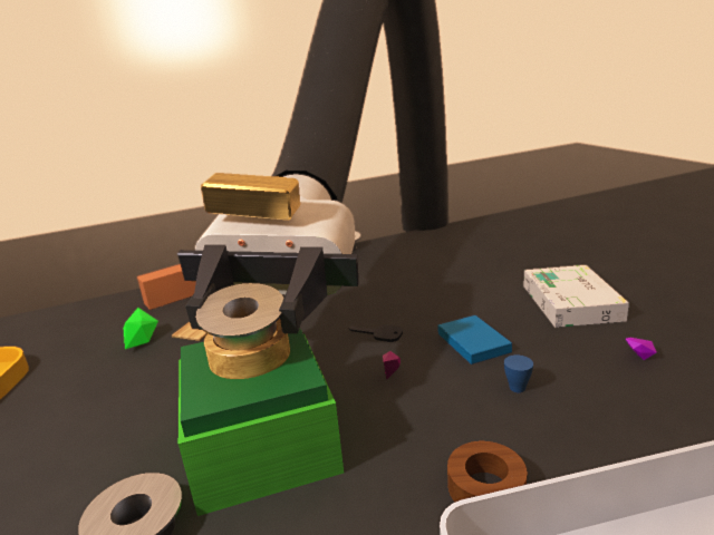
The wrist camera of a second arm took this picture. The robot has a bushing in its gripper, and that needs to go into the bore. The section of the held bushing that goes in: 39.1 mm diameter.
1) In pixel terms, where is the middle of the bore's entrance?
[245, 333]

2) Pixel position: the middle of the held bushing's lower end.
[245, 329]

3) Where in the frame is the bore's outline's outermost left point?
[213, 340]

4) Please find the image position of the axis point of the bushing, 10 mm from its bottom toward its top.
[242, 316]

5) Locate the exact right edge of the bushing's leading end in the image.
[276, 323]

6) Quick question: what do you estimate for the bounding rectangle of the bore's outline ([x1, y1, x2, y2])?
[213, 318, 278, 350]

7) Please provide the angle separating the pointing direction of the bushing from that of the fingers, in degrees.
90

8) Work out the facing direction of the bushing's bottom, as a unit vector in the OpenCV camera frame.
[0.05, 0.85, 0.53]

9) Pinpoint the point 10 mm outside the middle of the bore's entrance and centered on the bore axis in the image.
[243, 319]

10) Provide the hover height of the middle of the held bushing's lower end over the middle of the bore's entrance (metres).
0.0034

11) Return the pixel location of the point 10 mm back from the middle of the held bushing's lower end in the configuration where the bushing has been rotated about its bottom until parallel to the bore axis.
[242, 315]

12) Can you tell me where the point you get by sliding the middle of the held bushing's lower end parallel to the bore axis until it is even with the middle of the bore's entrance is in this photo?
[246, 334]

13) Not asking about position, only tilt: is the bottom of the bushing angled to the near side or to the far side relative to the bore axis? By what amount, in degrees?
10 degrees to the far side

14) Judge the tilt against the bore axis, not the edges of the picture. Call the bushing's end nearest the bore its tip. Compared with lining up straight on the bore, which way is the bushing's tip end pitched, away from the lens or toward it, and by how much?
Away from the lens, 10°
